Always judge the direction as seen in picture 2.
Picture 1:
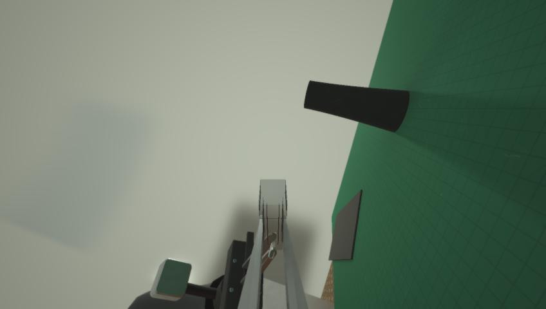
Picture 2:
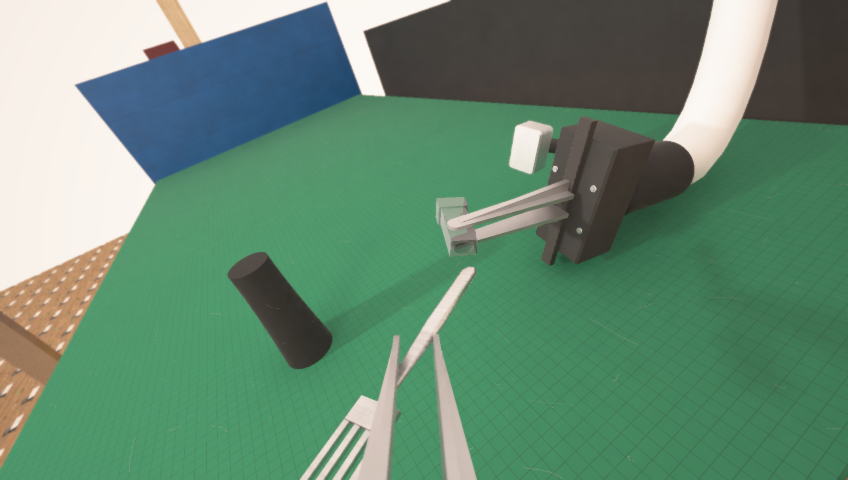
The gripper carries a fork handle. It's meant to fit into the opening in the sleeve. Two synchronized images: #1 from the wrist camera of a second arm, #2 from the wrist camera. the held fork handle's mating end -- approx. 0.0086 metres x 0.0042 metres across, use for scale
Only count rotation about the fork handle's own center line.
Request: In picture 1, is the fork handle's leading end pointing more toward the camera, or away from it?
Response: Toward
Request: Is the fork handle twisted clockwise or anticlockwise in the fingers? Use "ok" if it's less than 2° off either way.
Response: Anticlockwise
